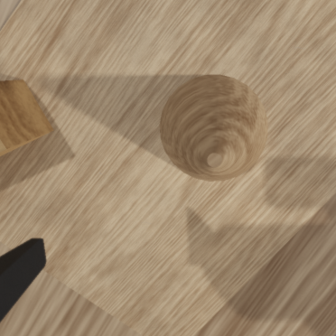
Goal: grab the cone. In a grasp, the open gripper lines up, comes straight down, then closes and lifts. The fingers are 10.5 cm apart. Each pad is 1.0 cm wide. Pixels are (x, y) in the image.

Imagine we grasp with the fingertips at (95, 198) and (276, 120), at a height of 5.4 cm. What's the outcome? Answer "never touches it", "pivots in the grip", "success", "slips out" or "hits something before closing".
success
